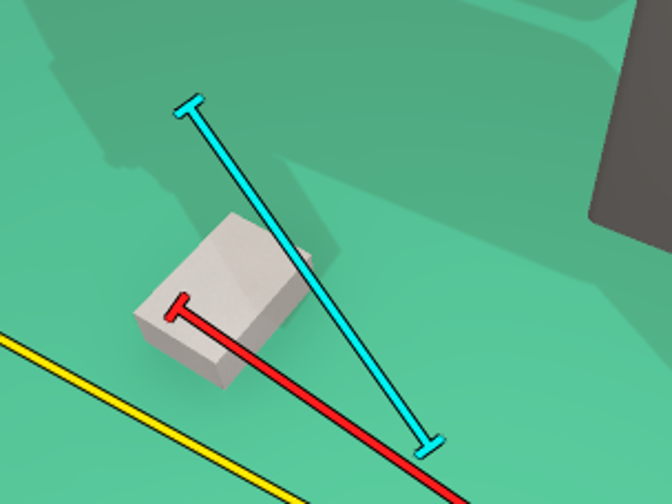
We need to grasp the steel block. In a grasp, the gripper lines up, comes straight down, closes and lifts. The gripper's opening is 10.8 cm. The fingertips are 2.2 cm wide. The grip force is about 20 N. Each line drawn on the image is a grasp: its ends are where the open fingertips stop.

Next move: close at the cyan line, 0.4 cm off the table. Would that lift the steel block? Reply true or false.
true
